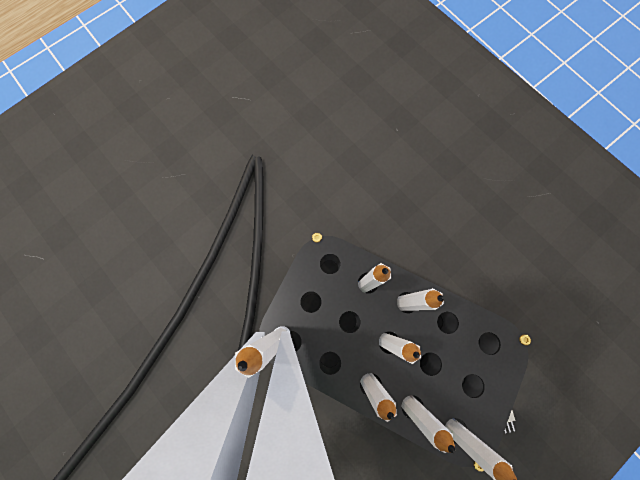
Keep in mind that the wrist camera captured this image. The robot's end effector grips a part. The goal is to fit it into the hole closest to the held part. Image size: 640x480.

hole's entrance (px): (290, 342)
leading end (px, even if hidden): (282, 334)
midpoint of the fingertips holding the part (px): (273, 338)
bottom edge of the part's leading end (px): (282, 340)
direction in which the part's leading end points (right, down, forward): [-0.01, 0.20, 0.98]

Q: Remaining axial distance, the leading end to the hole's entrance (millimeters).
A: Can't tell exactly when looking along the axis: probably 0 to 13 mm. A look from the side would settle it.
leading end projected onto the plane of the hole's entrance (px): (282, 334)
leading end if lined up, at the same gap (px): (290, 342)

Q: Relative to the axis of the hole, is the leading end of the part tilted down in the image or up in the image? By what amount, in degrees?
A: 1° up

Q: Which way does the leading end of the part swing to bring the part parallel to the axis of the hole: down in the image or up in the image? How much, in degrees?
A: 1° down

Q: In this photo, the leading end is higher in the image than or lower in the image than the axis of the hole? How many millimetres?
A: 3.7 mm higher

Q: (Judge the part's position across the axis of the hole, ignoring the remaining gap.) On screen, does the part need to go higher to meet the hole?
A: No

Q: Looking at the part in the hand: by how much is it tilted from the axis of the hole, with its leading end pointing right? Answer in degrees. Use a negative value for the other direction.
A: -1
